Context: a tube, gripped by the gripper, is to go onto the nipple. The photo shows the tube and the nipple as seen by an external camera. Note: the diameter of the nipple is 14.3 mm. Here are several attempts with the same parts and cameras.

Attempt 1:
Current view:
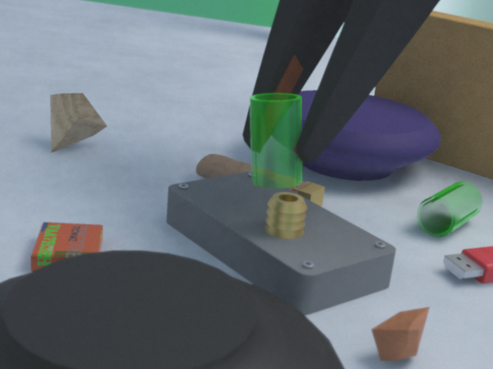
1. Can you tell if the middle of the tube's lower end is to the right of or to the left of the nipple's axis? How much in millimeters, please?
left, 4.7 mm

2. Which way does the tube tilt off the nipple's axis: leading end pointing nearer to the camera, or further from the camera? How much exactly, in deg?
nearer, 5°

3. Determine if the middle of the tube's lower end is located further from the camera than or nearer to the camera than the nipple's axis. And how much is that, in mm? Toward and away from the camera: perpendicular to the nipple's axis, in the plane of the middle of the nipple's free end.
nearer, 2.2 mm
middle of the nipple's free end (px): [288, 198]
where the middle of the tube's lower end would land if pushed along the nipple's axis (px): [275, 198]

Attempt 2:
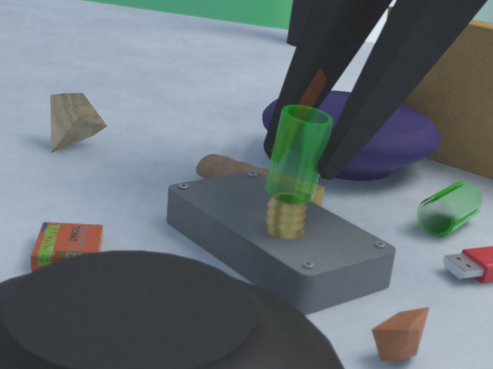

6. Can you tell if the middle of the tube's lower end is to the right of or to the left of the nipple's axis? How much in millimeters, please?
0.0 mm

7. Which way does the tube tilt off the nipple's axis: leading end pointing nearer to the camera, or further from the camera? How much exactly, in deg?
further, 3°

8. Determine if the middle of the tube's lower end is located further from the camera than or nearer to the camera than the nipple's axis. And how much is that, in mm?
nearer, 0.1 mm
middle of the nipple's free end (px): [288, 198]
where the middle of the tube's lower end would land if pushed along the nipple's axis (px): [288, 198]

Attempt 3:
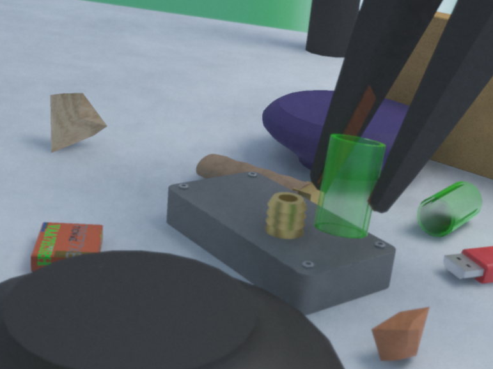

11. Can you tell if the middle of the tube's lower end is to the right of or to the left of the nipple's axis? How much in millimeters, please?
right, 19.1 mm

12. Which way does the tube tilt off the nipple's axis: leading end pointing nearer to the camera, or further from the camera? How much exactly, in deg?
nearer, 10°

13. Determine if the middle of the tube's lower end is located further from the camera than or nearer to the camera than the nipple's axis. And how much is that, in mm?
nearer, 26.5 mm
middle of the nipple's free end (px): [288, 198]
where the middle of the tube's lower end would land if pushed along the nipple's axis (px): [339, 235]

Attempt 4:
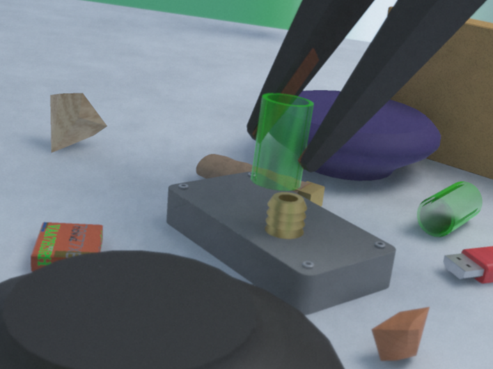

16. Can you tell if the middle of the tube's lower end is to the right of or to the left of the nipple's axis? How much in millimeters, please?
left, 5.2 mm

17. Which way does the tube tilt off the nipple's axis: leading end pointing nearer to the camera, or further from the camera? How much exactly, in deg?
nearer, 3°

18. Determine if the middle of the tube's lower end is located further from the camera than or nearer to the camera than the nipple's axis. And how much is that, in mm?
nearer, 0.7 mm
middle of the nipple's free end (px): [288, 198]
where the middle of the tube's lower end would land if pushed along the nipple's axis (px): [273, 197]

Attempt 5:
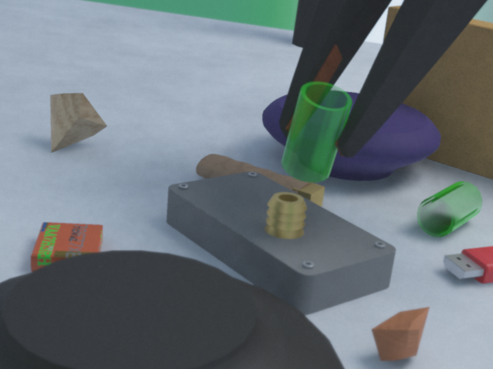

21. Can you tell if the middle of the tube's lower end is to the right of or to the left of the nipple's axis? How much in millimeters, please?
right, 4.8 mm

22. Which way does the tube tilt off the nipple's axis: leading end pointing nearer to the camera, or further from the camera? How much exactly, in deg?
further, 16°

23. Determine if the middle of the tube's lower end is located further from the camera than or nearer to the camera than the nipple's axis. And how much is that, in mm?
further, 2.9 mm
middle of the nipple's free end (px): [288, 198]
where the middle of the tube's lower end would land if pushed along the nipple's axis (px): [301, 196]

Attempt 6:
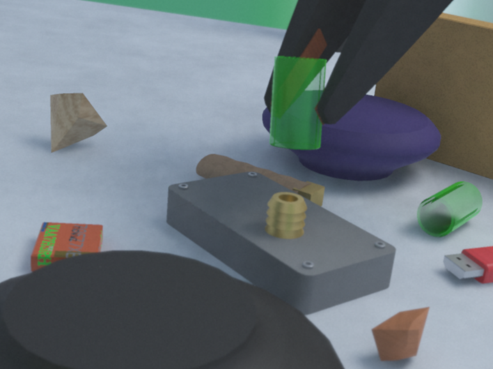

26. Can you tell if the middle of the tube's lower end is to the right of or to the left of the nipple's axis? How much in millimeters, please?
0.0 mm

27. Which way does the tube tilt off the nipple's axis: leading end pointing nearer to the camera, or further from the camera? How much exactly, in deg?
nearer, 10°

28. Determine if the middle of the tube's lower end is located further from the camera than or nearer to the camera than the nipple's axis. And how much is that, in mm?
0.0 mm
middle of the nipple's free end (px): [288, 198]
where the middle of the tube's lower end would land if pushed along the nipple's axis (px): [288, 198]

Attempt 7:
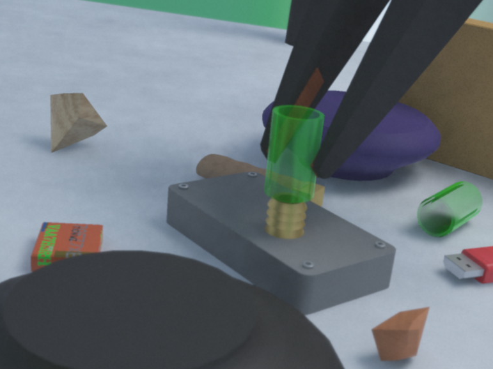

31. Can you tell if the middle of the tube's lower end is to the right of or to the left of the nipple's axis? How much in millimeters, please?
0.0 mm

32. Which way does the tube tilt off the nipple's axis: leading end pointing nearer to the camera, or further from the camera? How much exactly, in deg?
0°

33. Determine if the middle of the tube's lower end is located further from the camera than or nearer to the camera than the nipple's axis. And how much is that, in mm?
0.0 mm
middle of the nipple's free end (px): [288, 198]
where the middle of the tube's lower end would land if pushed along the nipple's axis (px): [288, 198]
